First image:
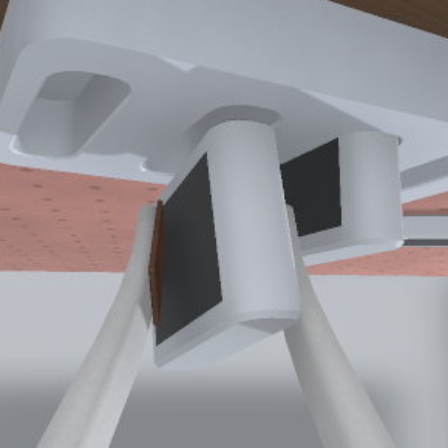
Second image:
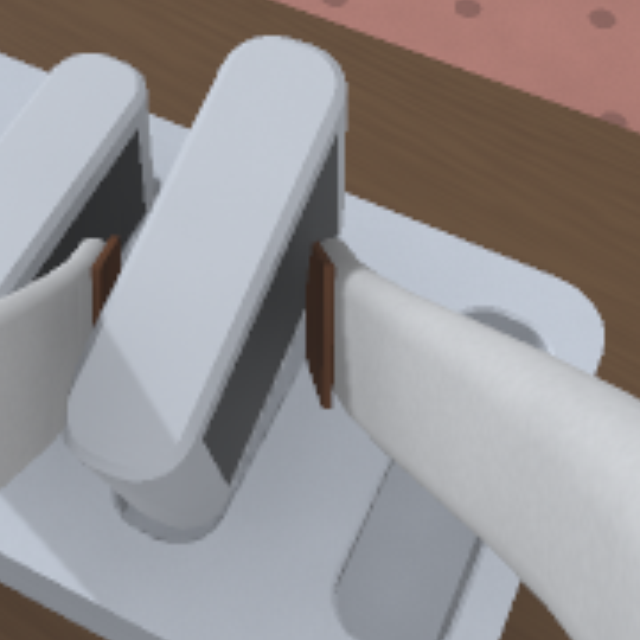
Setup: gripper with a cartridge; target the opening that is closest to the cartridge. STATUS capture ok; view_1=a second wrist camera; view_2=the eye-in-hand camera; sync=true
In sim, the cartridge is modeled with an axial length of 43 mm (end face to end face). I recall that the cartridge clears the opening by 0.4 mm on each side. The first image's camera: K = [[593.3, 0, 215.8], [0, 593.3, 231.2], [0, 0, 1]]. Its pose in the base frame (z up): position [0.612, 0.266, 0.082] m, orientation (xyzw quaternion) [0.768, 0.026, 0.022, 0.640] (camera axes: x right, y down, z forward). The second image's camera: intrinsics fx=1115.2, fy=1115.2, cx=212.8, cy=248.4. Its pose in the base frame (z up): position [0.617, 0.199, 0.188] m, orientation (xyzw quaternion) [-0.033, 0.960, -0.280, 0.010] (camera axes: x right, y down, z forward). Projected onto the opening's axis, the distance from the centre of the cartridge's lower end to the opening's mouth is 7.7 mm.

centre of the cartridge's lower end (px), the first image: [201, 176]
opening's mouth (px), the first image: [202, 146]
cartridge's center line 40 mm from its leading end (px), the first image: [218, 334]
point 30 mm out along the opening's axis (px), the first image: [201, 265]
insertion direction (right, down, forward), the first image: [0.00, -0.98, 0.18]
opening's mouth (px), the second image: [236, 369]
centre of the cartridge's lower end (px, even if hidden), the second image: [237, 345]
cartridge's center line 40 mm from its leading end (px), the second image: [209, 248]
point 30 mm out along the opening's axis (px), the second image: [240, 267]
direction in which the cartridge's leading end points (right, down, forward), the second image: [0.10, 0.36, 0.93]
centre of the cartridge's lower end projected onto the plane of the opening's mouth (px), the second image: [236, 368]
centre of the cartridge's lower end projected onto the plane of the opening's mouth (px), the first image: [201, 147]
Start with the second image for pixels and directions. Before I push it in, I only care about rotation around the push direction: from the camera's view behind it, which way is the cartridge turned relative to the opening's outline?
Counterclockwise
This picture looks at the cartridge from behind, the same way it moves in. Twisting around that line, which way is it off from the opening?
Counterclockwise.
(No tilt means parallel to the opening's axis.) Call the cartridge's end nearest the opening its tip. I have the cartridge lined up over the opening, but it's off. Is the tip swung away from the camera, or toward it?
Away from the camera.
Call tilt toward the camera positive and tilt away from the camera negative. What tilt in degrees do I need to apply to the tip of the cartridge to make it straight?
+12°
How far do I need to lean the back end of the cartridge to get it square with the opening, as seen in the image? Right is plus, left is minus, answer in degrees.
5°
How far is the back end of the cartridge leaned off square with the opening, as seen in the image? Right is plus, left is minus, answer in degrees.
-5°
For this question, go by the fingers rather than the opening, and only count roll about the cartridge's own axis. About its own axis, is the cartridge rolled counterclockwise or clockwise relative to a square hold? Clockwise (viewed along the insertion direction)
clockwise
